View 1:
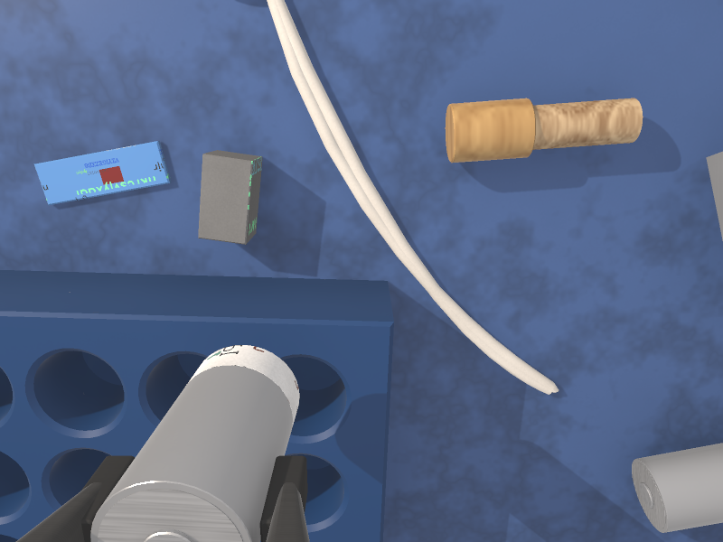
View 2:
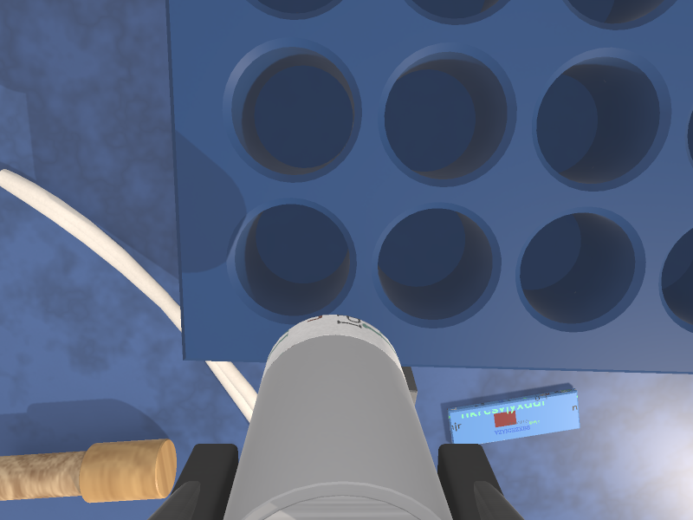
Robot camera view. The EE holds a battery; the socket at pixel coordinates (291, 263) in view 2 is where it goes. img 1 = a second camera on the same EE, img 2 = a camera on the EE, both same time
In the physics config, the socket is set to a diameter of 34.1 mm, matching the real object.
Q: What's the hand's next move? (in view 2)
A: Swing the battery's back end 2° left, pivoting on its tip. Move the battery 16.8 mm left and 18.0 mm to the near side. Then slide it straight in.
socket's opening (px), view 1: [301, 400]
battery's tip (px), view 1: [246, 393]
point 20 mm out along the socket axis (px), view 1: [295, 430]
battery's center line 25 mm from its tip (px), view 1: [223, 441]
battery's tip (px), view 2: [333, 379]
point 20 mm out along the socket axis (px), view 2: [283, 281]
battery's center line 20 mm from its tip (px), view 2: [334, 423]
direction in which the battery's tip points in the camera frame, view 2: [-0.04, -0.22, 0.97]
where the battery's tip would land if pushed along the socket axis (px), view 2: [335, 330]
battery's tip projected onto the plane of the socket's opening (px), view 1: [264, 349]
